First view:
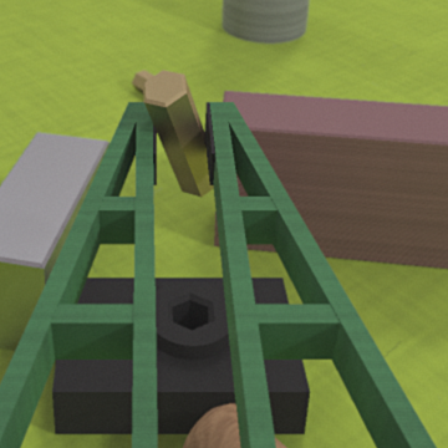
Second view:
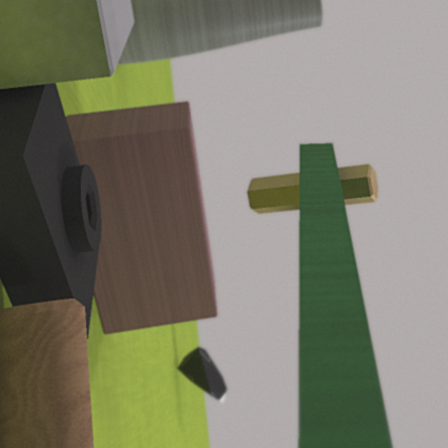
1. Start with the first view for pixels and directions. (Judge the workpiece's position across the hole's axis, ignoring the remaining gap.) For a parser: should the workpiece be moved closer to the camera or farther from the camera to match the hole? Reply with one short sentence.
It should be moved farther from the camera.

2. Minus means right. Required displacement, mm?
1 mm

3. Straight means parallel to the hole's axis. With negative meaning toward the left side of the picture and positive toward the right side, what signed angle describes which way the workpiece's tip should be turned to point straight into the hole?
-14°

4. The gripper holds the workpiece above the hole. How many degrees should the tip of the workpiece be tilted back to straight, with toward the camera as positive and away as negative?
+22°

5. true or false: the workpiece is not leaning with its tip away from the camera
false
